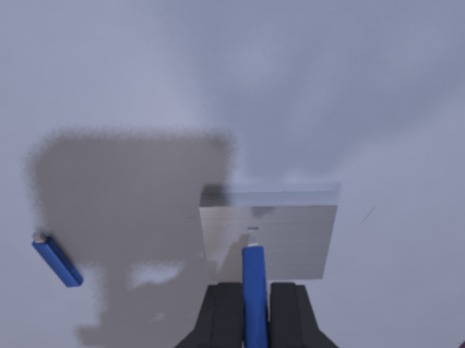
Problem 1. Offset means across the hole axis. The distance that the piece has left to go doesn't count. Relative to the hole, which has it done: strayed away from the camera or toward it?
toward

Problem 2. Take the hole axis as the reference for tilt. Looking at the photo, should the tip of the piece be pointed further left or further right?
It should be pointed further right.

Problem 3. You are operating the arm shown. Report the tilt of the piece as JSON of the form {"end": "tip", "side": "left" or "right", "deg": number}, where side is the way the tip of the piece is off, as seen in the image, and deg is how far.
{"end": "tip", "side": "left", "deg": 2}
